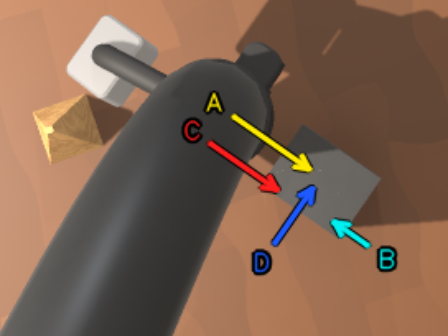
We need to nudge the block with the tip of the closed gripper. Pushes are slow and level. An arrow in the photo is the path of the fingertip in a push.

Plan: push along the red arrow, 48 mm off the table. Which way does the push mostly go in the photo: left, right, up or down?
right

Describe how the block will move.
It slides, and turns counterclockwise by about 10° (seen from above).
